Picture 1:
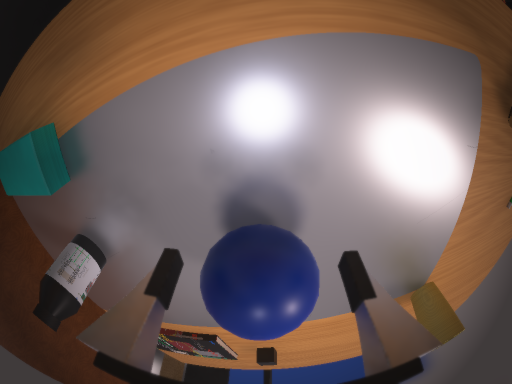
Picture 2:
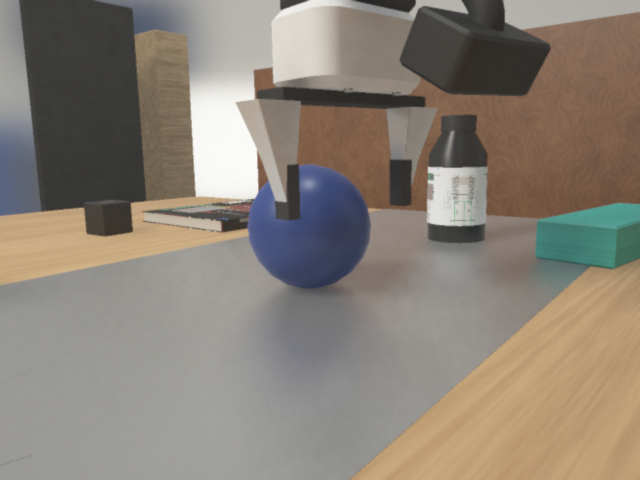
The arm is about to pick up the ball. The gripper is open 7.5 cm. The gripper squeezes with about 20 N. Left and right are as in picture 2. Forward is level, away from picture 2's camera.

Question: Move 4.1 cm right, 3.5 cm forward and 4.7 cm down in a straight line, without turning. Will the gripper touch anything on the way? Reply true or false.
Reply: true
